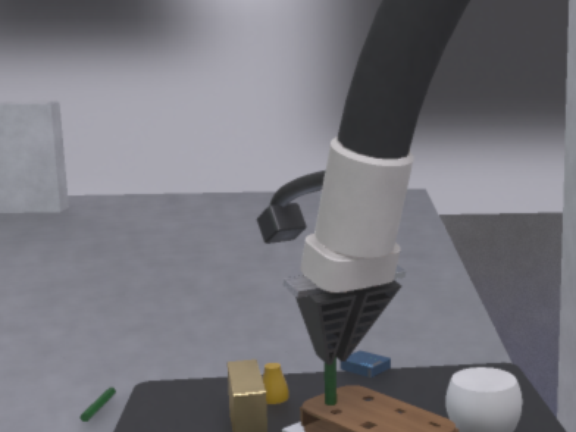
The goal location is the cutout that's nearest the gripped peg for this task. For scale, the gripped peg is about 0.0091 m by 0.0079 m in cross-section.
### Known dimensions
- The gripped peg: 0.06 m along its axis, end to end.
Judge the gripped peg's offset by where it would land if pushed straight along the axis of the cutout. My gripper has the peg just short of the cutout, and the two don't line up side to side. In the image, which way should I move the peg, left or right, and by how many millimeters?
Right, 4.0 mm

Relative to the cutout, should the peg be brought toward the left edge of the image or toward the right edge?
It should be brought toward the right edge.
